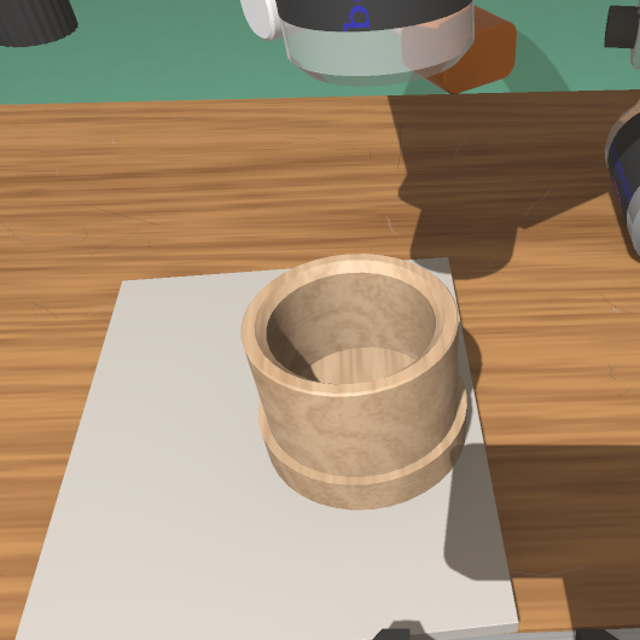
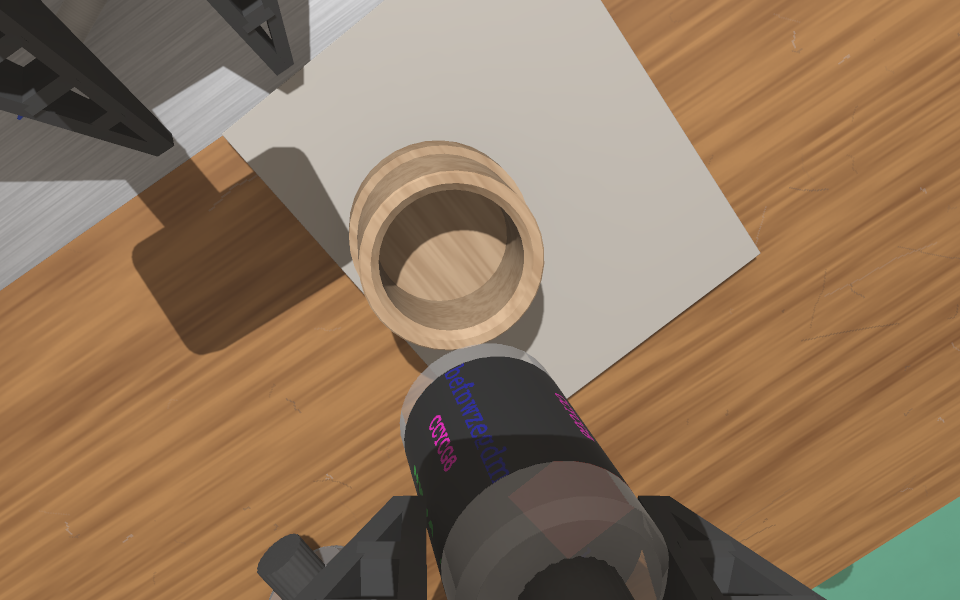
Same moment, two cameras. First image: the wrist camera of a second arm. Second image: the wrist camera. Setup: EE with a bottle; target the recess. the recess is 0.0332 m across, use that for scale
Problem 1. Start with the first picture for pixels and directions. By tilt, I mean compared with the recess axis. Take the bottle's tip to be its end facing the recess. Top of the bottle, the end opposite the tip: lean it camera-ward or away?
Camera-ward
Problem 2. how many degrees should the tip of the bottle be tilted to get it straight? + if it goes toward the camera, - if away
-5°
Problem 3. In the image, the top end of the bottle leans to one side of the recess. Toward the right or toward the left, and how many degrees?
Toward the left, 2°
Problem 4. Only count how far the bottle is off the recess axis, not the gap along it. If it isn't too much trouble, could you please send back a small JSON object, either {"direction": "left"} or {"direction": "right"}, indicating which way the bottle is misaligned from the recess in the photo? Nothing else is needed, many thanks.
{"direction": "right"}
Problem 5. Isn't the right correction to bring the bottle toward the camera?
Yes
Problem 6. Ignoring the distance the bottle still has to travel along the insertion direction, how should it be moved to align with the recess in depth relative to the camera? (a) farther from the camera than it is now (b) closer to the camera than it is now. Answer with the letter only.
b
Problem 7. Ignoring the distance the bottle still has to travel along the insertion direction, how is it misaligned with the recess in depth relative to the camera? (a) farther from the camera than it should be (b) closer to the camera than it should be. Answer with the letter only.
a
